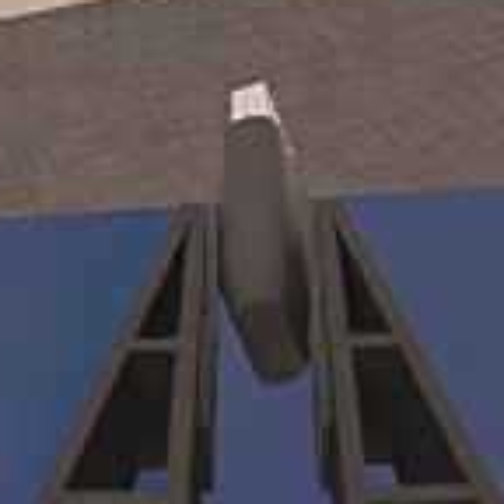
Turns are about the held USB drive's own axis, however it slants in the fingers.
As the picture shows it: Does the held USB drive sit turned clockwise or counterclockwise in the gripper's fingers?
Counterclockwise
